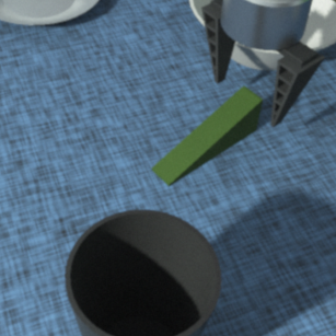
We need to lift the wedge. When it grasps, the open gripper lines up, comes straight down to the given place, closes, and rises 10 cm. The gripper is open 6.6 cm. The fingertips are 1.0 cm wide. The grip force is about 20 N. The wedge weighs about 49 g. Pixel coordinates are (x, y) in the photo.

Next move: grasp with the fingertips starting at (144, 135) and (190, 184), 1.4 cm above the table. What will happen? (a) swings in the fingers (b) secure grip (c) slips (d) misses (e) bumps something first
d
